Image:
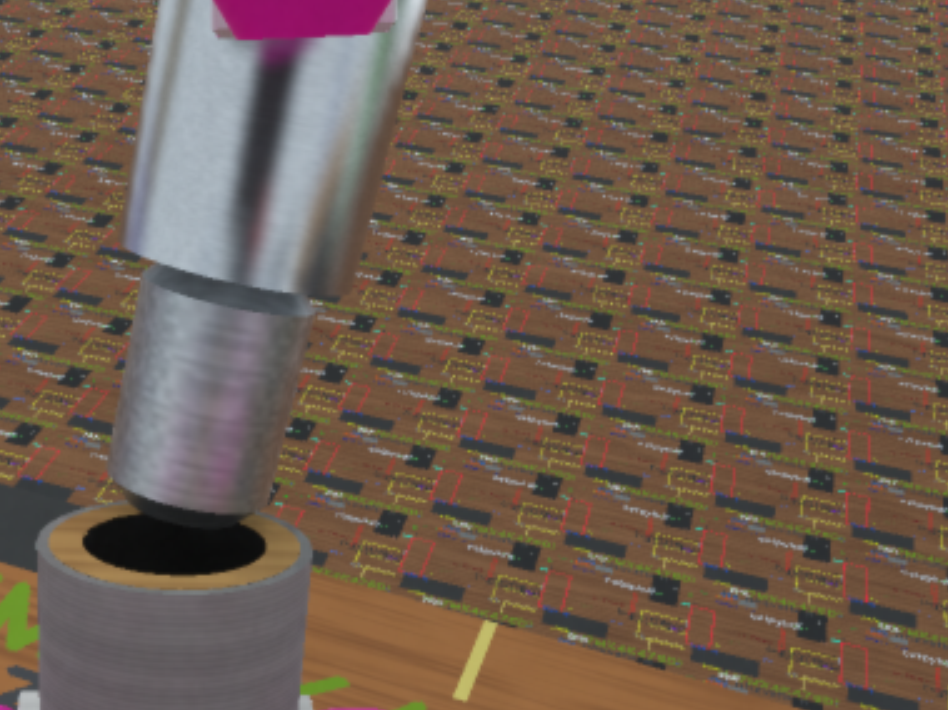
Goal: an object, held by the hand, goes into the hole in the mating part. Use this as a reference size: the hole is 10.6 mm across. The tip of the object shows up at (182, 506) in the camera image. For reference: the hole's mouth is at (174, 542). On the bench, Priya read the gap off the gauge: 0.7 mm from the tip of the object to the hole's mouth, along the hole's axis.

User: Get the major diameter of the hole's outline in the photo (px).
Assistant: 184

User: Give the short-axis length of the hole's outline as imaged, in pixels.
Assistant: 64

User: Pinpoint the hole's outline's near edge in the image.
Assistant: (173, 576)

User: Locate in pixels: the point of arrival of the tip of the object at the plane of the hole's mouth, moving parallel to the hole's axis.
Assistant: (181, 518)

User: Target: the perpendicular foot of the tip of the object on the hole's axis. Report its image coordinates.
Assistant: (174, 530)

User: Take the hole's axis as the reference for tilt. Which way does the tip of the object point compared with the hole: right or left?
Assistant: Left

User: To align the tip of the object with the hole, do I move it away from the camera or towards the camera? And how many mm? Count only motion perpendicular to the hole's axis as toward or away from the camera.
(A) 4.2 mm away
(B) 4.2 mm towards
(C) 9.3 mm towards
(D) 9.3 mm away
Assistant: B

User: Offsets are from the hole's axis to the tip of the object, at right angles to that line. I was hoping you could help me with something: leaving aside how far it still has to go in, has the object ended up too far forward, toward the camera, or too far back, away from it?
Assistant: back

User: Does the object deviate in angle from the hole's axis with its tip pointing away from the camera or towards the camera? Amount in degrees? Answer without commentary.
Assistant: 1° towards
